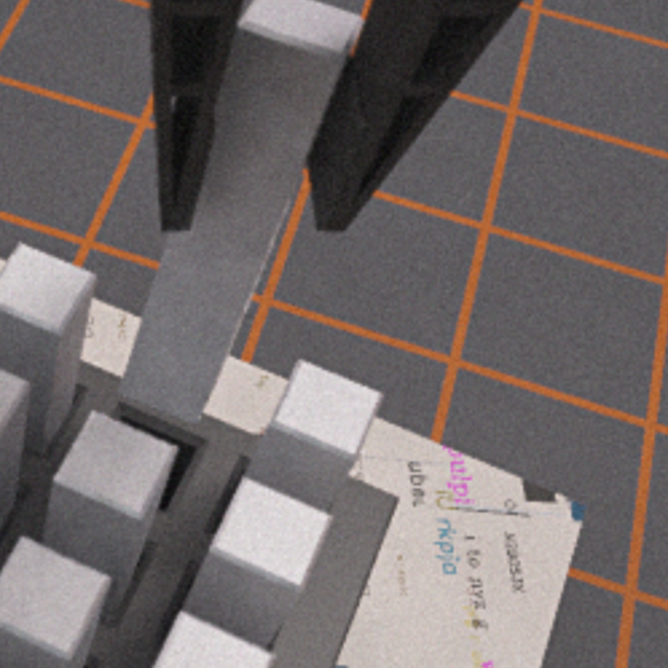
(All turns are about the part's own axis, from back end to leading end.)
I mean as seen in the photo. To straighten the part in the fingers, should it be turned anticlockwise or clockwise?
anticlockwise
